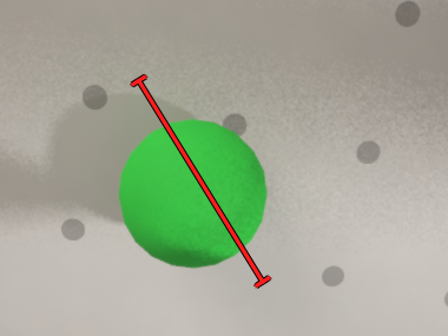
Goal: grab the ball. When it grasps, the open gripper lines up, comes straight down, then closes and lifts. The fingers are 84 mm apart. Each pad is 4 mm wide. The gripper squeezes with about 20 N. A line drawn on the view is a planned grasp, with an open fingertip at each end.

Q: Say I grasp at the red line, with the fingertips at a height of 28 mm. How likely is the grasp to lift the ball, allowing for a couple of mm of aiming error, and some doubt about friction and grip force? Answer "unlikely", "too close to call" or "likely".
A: likely
